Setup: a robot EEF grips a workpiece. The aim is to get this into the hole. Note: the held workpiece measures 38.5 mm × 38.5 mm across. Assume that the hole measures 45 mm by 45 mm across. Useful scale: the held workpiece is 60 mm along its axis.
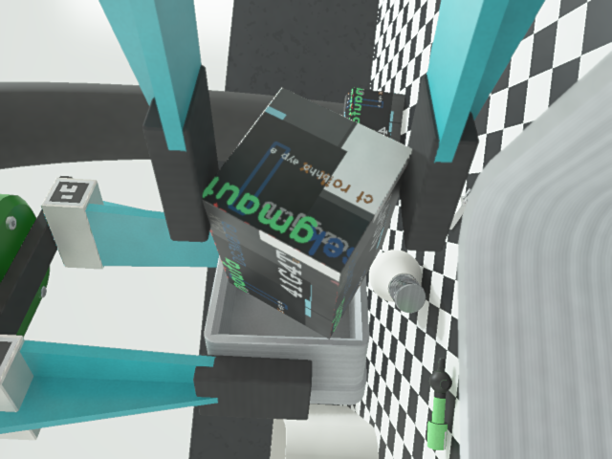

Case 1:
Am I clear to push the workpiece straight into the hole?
No. Tilt the workpiece's back end 20.1° away from the viewer, pivoting on its leading end. Turn it 28.1° anticlockwise, as seen from its back end. Shift the workpiece 5.9 mm to the left. Then push it straight in.
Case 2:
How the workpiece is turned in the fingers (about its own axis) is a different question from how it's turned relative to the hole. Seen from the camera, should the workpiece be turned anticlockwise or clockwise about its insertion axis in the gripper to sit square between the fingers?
Anticlockwise
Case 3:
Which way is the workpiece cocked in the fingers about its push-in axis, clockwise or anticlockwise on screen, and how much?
clockwise, 27.9°
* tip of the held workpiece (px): [307, 263]
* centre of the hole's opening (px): [290, 279]
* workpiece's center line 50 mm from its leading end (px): [308, 193]
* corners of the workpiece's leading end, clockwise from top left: [288, 195], [383, 244], [329, 339], [229, 282]
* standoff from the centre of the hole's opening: 9.0 mm
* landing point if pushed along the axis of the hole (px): [307, 280]
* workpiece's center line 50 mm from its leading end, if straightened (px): [311, 144]
